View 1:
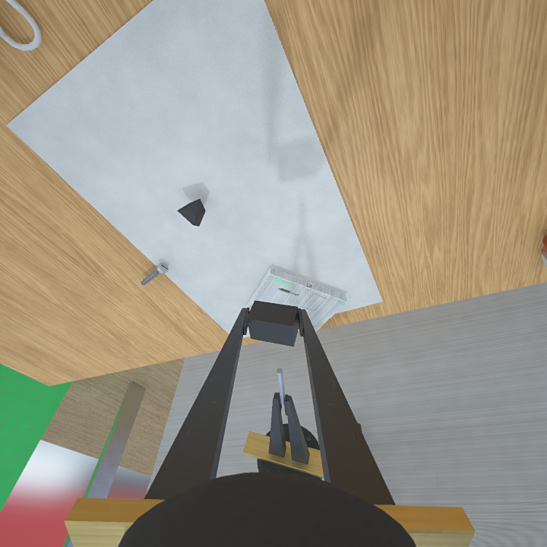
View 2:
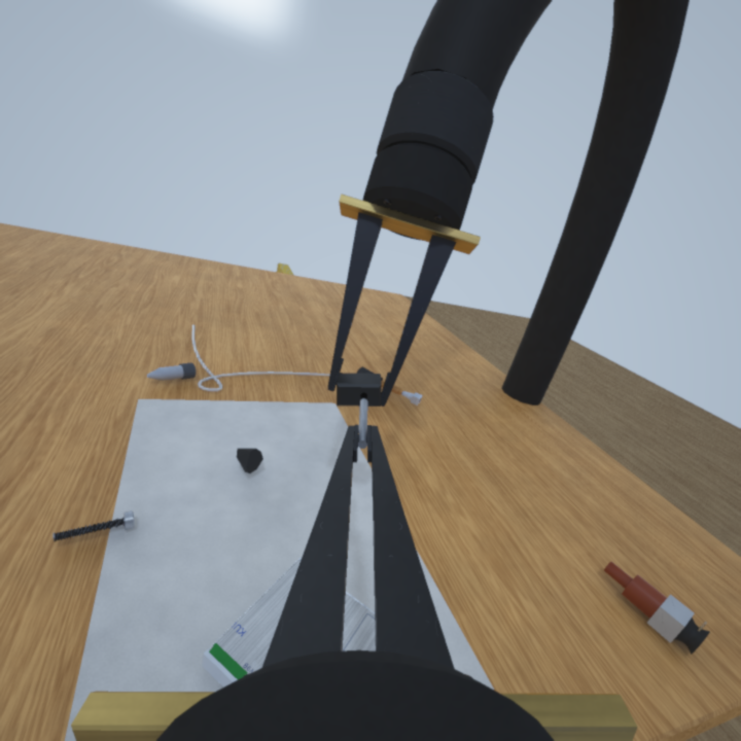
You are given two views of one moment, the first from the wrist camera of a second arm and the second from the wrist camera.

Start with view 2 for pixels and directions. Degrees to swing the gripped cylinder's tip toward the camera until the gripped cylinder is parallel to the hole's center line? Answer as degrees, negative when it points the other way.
0
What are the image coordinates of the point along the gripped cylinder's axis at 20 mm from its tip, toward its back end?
(363, 417)
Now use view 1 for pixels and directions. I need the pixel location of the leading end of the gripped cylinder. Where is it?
(279, 370)
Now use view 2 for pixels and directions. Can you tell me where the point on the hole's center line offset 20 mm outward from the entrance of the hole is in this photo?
(363, 409)
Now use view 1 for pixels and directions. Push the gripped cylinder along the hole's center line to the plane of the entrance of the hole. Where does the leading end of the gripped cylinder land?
(276, 346)
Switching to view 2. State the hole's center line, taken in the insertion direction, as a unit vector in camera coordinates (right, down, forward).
[-0.01, -0.33, 0.94]
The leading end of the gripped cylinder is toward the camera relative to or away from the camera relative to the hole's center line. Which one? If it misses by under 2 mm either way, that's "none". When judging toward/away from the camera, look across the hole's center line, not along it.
Toward
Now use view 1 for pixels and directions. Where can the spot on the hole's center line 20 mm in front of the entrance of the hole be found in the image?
(281, 353)
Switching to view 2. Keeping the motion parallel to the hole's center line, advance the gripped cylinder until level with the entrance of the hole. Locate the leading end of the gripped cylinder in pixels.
(364, 383)
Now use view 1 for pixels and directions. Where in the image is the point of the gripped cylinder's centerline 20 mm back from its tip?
(281, 385)
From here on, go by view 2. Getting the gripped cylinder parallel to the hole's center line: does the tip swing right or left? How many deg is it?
0°
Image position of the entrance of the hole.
(363, 395)
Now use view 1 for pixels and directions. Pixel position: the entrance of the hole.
(280, 335)
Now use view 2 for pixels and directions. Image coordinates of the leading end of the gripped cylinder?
(363, 402)
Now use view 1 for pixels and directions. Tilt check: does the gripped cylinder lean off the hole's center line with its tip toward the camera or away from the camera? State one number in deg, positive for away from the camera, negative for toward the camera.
0
